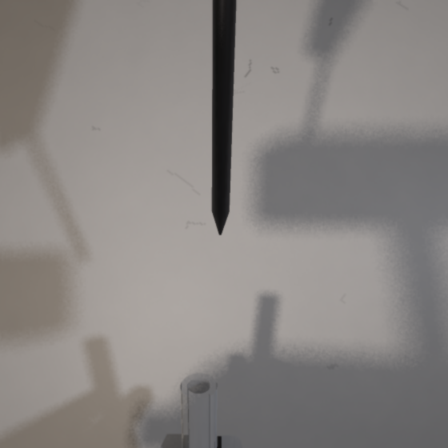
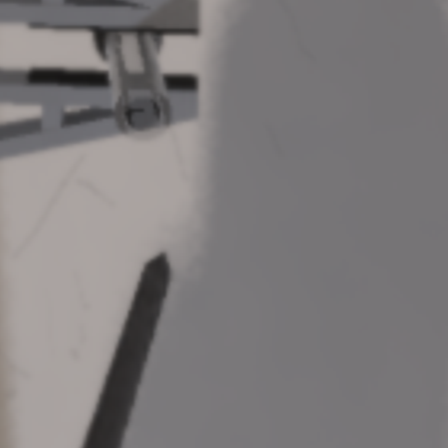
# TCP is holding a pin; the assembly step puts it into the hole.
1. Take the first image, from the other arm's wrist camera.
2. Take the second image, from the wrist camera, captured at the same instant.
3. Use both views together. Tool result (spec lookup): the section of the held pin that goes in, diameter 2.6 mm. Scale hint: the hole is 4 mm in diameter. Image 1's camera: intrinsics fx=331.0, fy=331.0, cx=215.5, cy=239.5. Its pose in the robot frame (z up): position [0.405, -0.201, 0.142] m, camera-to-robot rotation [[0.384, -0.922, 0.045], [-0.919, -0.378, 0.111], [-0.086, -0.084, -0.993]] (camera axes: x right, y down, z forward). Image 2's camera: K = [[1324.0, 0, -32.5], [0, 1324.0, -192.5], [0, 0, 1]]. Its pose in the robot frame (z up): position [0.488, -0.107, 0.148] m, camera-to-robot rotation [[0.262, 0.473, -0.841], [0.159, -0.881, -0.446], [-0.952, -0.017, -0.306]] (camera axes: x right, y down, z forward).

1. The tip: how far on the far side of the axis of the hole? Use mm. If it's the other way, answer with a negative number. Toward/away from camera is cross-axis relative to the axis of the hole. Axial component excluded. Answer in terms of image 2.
3
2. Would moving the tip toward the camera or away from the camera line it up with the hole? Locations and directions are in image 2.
toward
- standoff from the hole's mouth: 28 mm
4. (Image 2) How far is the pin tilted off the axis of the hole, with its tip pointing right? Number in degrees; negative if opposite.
13
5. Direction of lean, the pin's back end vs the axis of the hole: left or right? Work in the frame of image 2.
left
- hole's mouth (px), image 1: (198, 385)
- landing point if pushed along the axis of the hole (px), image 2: (143, 143)
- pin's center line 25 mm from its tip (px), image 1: (223, 44)
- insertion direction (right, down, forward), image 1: [-0.01, 0.96, 0.28]
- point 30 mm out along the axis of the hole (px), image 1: (197, 218)
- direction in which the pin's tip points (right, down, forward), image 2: [0.28, -0.13, 0.95]
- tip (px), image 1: (220, 234)
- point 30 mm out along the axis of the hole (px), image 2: (164, 229)
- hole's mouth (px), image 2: (142, 113)
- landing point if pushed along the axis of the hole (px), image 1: (218, 385)
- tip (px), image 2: (163, 253)
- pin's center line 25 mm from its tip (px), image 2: (116, 401)
